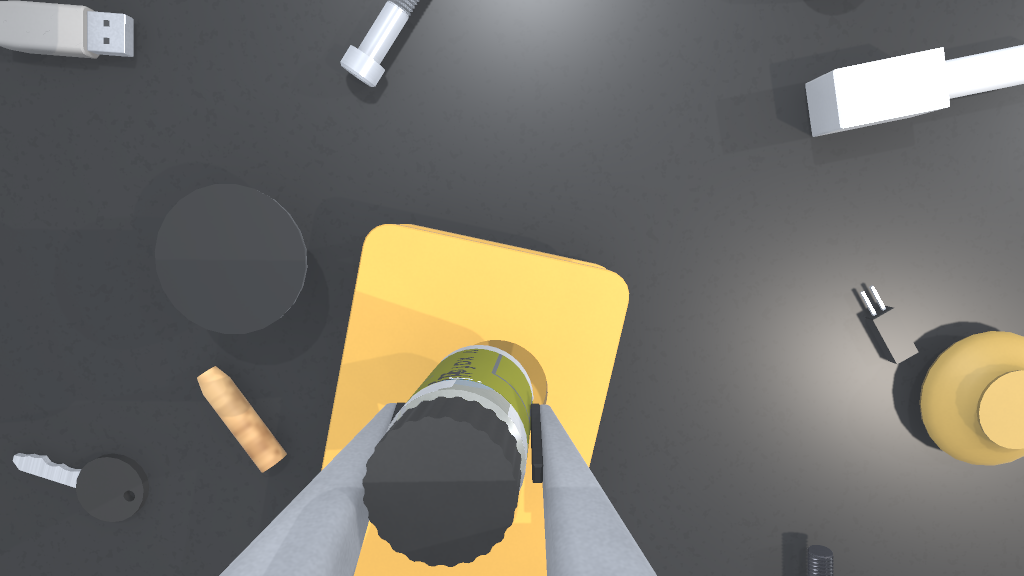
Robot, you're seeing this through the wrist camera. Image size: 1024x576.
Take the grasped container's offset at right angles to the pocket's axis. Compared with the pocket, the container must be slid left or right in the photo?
Right
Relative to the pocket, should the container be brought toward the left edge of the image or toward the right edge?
It should be brought toward the right edge.
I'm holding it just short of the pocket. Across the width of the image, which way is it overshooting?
To the left.
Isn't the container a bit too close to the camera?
Yes
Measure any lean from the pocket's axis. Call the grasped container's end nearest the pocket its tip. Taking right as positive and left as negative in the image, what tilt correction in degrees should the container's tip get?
-4°
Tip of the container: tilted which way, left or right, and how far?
4° to the right
